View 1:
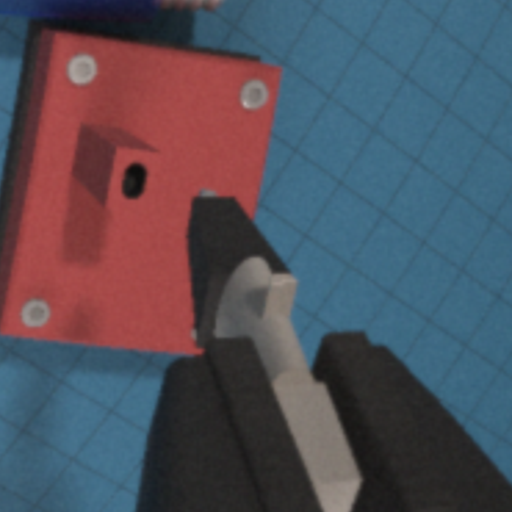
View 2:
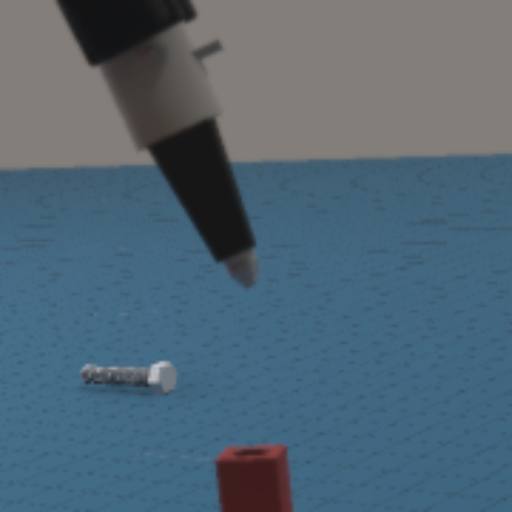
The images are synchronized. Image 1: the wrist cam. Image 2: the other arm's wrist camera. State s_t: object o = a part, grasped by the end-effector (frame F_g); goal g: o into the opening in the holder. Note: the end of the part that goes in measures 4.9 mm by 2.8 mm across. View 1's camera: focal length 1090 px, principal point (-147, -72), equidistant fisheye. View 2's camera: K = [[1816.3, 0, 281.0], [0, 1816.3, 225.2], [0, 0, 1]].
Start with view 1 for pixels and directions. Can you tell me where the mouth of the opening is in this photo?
(134, 180)
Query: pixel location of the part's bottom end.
(202, 195)
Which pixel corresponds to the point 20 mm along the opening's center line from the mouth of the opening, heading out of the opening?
(170, 208)
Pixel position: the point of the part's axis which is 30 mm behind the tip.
(252, 337)
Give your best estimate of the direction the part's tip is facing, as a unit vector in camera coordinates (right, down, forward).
[0.10, -0.29, 0.95]
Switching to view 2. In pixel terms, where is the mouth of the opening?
(251, 452)
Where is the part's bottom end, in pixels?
(251, 286)
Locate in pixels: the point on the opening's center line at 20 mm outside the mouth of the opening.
(237, 324)
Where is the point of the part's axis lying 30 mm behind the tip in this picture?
(168, 104)
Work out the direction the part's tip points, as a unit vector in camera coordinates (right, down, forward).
[0.42, 0.91, 0.01]
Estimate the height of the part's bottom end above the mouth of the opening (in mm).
26.0 mm
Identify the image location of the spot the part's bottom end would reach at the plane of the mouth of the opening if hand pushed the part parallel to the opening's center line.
(269, 454)
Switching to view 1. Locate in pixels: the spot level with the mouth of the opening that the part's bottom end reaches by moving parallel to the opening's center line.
(150, 161)
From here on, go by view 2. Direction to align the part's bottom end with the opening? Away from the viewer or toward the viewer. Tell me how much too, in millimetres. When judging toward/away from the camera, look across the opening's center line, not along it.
away, 2.7 mm
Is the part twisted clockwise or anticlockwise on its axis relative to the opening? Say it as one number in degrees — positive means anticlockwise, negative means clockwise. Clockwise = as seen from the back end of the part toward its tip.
8.4
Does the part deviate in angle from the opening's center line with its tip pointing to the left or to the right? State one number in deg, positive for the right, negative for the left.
18.6
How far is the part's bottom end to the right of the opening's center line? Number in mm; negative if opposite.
2.8
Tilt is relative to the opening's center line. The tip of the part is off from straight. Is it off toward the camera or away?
toward
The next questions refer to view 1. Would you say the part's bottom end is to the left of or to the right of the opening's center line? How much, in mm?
right, 2.5 mm
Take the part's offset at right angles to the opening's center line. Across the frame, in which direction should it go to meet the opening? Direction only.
left
